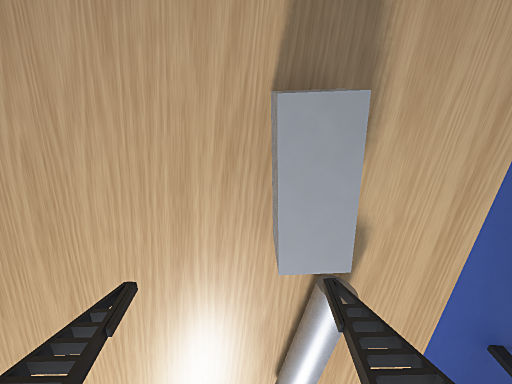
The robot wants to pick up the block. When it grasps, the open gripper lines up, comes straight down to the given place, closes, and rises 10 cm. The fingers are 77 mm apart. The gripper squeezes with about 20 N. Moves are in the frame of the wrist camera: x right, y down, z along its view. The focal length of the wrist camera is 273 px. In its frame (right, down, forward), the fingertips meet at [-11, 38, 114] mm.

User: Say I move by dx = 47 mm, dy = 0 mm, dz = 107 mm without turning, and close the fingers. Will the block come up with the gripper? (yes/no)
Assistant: yes
